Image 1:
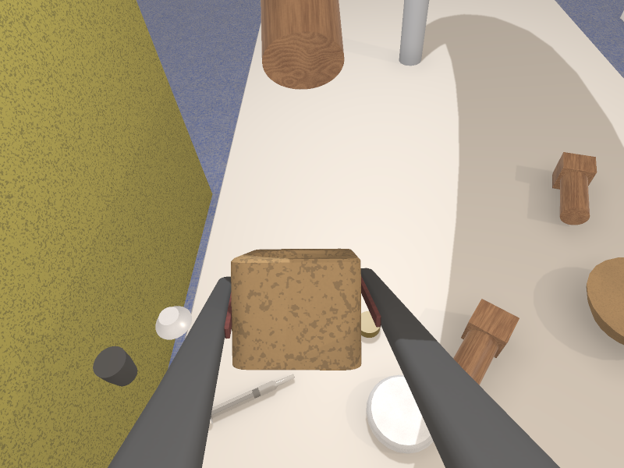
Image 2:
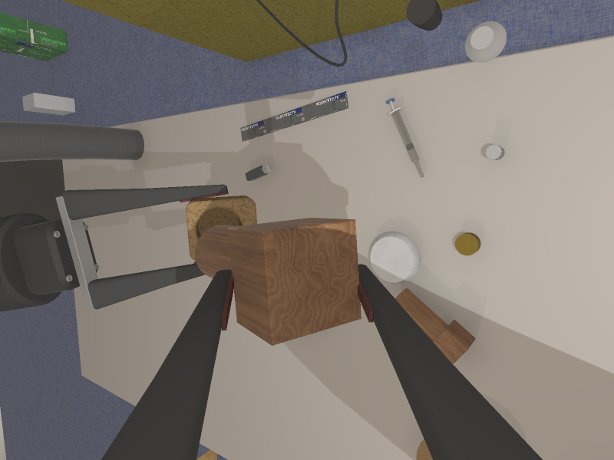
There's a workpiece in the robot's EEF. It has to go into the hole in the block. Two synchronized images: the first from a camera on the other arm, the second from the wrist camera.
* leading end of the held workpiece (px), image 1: (303, 63)
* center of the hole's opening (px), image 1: (299, 253)
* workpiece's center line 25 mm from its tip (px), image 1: (300, 9)
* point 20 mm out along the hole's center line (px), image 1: (299, 199)
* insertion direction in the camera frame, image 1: [0.01, 1.00, 0.03]
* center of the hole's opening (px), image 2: (219, 230)
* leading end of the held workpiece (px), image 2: (222, 252)
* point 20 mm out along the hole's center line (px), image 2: (220, 234)
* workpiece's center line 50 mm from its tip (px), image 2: (260, 263)
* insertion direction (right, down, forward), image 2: [-0.23, -0.14, 0.96]
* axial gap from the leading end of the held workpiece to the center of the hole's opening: 70 mm
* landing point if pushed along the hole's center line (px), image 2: (219, 233)
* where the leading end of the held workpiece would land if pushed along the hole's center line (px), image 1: (305, 253)
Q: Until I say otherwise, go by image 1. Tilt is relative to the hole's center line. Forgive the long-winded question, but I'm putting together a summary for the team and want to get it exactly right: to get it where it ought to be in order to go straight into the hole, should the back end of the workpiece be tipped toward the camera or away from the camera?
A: Toward
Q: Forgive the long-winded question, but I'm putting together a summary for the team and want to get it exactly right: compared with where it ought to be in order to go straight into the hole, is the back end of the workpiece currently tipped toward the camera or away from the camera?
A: Away
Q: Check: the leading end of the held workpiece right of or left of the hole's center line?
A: right
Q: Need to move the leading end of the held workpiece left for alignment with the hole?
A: yes
